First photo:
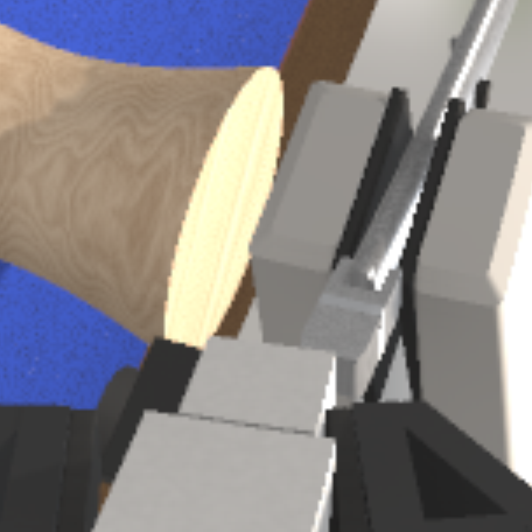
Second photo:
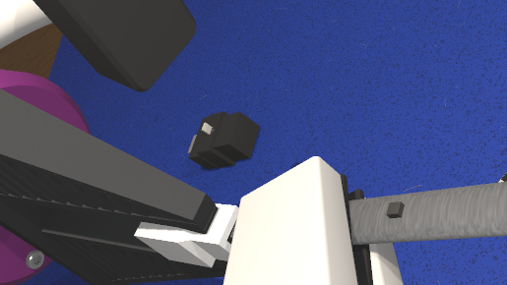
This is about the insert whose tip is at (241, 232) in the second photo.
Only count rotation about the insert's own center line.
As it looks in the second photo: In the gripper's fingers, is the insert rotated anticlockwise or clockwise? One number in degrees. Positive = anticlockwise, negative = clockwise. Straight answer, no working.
0
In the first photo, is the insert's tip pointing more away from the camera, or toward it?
Toward
